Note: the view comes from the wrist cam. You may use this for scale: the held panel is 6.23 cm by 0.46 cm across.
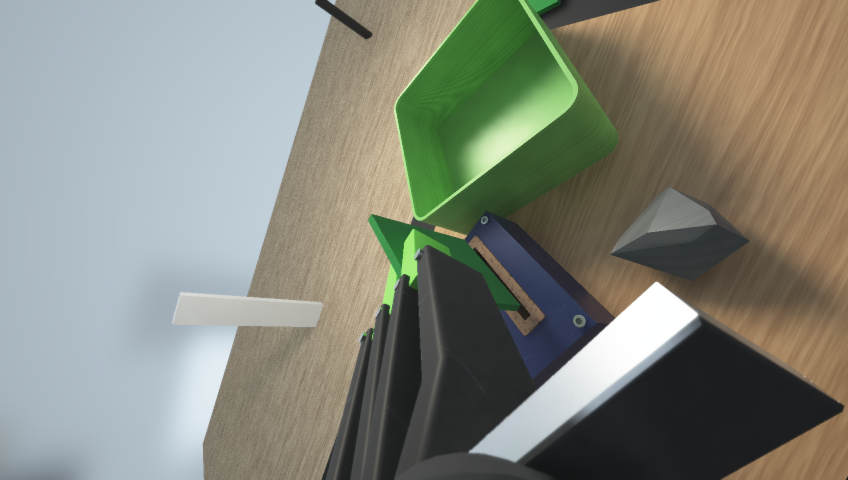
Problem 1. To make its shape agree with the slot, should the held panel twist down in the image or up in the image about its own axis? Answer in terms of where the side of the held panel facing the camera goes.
Down

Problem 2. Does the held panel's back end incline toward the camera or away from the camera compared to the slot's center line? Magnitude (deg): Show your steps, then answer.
If it were straight, the held panel would be seen about 37° from end-on
It's seen about 38° from end-on
Its back end leans 38 - 37 = 1° away from the camera, so its leading end points toward the camera
So: Away, 1 deg

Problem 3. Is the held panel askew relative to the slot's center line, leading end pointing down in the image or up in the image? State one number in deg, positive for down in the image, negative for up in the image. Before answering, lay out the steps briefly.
Leading end at (487, 271)
50 mm back along its center line: (430, 260)
If it were straight, that would be at (431, 259)
The difference has a component of 1.1 px down in the image
At about 1.86 px/mm, that's 1.1 / 1.86 = 0.6 mm
Its back end leans asin(0.6 / 50) = 1° that way, so its leading end points up in the image
So: -1

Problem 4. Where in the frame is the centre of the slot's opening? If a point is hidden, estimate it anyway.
(497, 280)

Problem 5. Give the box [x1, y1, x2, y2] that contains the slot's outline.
[470, 246, 530, 320]

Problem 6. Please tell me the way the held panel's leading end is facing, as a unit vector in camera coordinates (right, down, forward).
[0.76, 0.19, 0.62]

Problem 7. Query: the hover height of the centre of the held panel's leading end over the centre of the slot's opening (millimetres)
11.0 mm

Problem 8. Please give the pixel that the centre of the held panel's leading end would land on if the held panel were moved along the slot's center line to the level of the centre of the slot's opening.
(497, 273)
